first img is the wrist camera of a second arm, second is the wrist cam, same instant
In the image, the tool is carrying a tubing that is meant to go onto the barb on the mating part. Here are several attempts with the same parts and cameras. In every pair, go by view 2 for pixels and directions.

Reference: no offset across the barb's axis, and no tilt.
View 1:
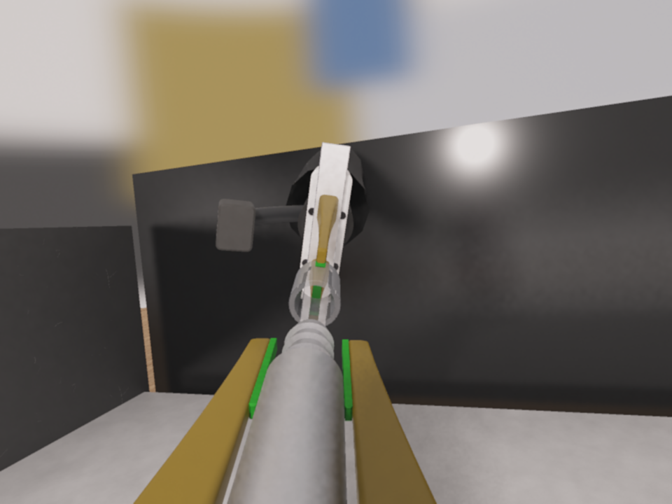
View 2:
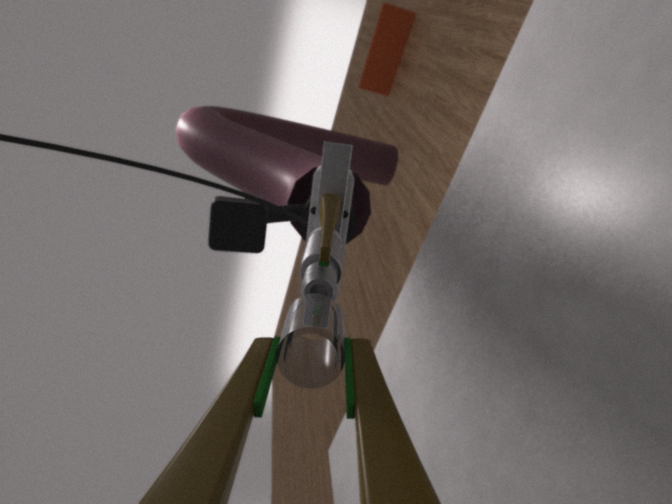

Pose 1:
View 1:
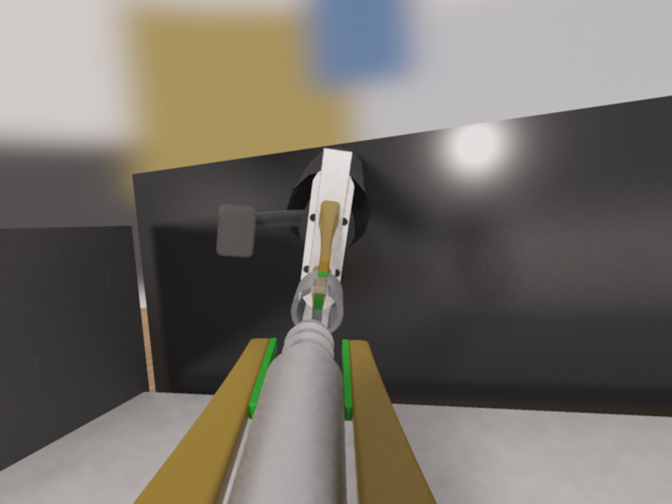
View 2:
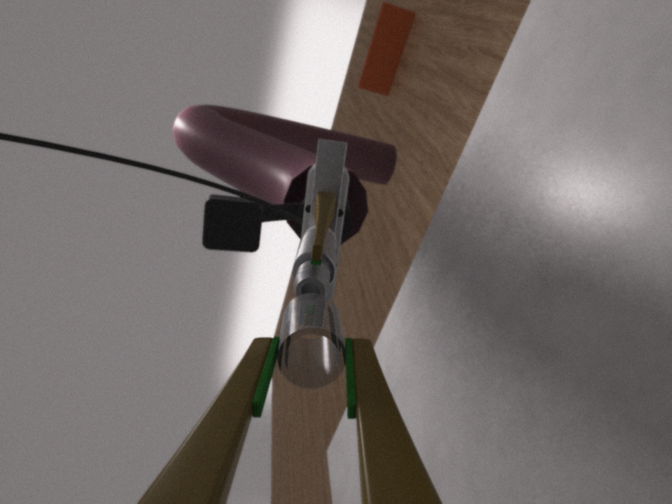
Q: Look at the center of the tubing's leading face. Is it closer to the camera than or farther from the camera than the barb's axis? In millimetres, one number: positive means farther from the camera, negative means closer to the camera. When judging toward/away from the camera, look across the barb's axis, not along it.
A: 1.0
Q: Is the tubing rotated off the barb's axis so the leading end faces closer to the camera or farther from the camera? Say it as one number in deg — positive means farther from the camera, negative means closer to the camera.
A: -0.1
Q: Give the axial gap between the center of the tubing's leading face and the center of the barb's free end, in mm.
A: 23.4 mm

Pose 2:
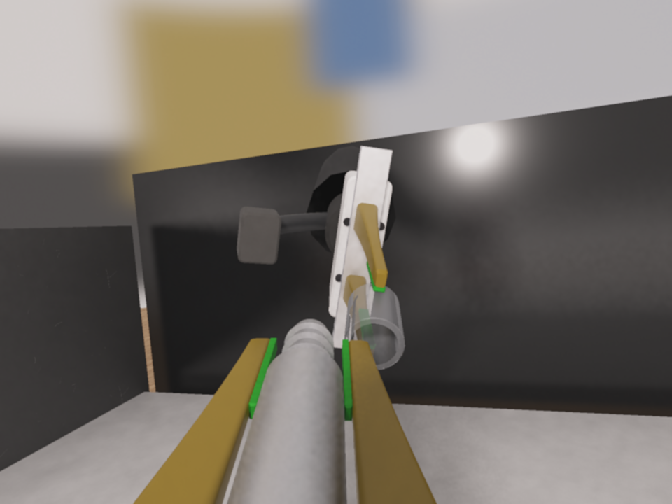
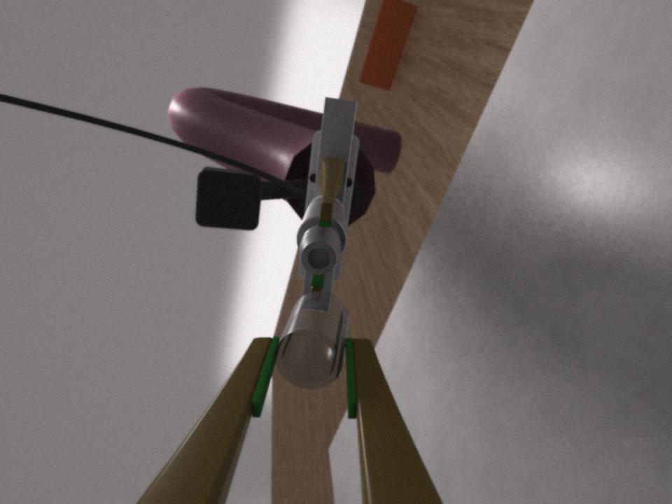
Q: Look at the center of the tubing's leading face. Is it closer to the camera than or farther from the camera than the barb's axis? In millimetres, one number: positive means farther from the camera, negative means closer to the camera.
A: 20.8
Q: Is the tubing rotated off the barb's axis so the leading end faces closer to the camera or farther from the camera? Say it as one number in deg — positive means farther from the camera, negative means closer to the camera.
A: -4.2
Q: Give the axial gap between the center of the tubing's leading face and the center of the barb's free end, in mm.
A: 1.3 mm

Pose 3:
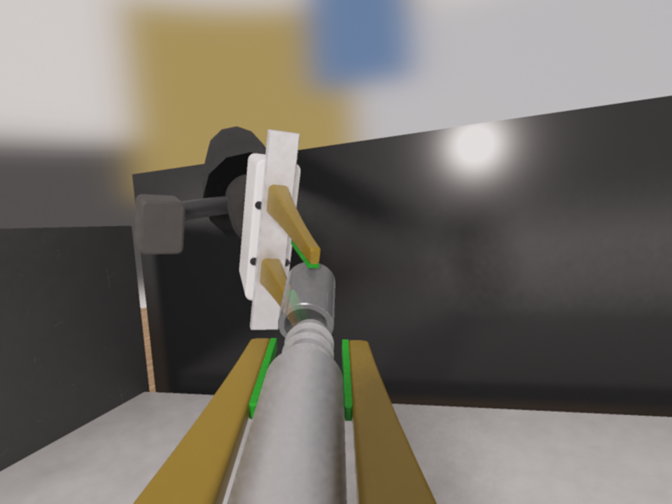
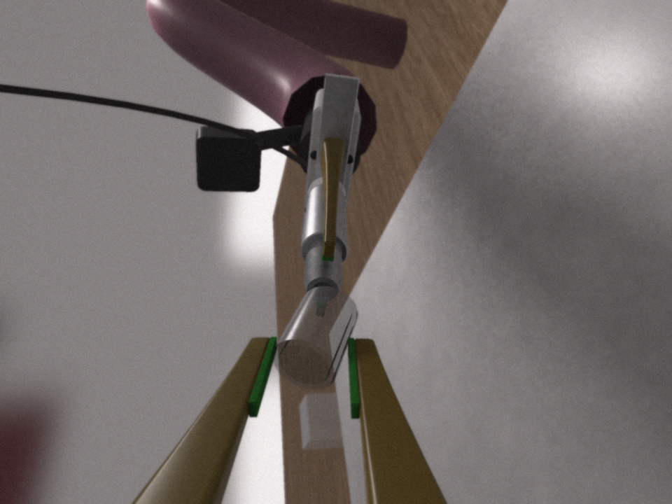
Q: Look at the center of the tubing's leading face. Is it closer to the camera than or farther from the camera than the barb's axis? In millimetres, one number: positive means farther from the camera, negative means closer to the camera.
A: -2.2
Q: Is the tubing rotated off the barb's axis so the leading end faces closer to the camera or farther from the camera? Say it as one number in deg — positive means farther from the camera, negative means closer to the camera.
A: 0.7
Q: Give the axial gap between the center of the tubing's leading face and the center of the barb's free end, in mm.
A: 13.5 mm
